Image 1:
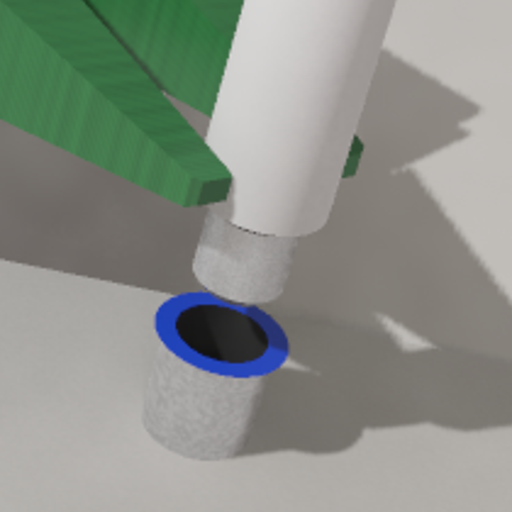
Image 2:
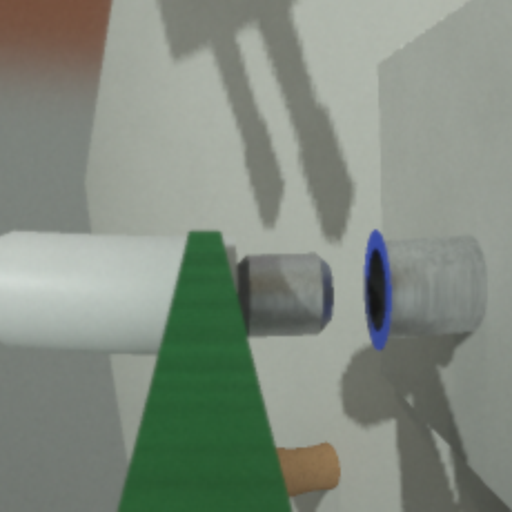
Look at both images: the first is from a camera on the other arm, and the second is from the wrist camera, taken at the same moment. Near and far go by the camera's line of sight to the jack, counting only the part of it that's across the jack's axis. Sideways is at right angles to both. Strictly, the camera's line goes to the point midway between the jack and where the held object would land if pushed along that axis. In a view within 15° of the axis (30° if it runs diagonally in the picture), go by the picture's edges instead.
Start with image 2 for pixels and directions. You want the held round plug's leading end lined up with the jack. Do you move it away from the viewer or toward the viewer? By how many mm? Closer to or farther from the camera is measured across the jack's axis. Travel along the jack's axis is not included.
0.1 mm away
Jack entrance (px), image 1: (222, 333)
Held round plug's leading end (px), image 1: (235, 287)
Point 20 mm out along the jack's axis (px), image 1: (259, 207)
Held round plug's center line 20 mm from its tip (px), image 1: (273, 157)
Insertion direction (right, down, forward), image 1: [-0.27, 0.91, 0.32]
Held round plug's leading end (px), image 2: (328, 293)
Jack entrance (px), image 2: (376, 290)
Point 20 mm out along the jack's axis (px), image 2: (244, 295)
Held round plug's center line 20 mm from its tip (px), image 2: (194, 295)
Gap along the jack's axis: 7.4 mm
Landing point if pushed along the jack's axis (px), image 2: (376, 290)
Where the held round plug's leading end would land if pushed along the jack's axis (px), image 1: (221, 332)
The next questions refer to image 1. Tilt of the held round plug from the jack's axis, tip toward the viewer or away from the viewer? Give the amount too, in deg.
0.0°
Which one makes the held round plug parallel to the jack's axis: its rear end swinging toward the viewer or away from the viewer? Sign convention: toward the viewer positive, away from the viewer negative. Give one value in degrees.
0.0
